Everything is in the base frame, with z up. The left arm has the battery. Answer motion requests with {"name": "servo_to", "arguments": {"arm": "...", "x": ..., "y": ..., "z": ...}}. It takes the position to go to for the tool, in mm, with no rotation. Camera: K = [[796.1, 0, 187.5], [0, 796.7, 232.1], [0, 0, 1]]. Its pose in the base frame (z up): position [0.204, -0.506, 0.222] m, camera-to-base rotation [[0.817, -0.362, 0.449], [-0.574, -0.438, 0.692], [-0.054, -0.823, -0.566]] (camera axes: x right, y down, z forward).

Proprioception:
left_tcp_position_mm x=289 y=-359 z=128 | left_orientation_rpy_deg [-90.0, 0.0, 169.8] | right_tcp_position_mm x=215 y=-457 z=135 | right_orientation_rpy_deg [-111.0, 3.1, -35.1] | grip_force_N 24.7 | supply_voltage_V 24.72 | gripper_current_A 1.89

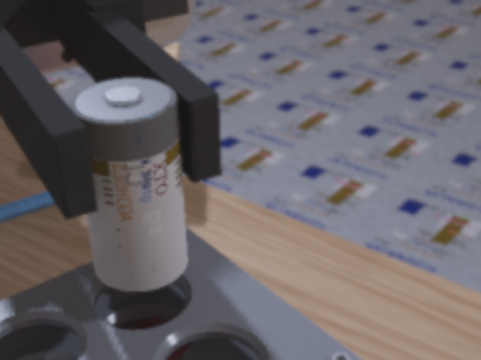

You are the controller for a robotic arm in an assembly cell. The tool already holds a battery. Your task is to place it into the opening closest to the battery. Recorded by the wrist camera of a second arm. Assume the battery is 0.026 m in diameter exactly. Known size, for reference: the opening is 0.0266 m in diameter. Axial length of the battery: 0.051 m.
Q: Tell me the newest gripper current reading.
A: 1.89 A
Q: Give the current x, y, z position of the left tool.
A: x=289 y=-359 z=128
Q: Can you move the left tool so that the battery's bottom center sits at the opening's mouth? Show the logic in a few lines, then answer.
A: Now at x=289 y=-359 z=128
Move by x=-1 y=0 z=-11
x: 289 - 1 = 288
y: -359 + 0 = -359
z: 128 - 11 = 117
So: {"name": "servo_to", "arguments": {"arm": "left", "x": 288, "y": -359, "z": 117}}
